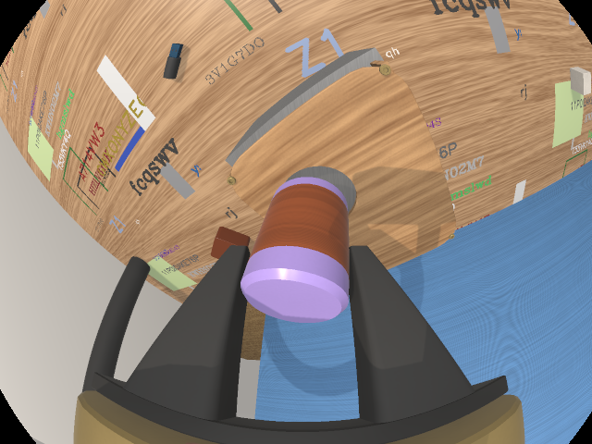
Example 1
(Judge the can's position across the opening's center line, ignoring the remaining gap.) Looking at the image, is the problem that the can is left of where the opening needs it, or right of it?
It's left of it.
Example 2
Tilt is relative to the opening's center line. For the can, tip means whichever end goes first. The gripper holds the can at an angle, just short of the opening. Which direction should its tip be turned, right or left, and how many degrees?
Left, 6 degrees
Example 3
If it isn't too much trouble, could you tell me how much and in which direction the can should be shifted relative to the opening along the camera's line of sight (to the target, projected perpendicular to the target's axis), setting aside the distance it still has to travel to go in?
3 mm away from the camera
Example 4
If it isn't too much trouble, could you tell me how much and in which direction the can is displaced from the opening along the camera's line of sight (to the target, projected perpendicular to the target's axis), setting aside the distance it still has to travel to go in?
3 mm toward the camera
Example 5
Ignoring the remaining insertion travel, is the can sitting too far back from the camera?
No.
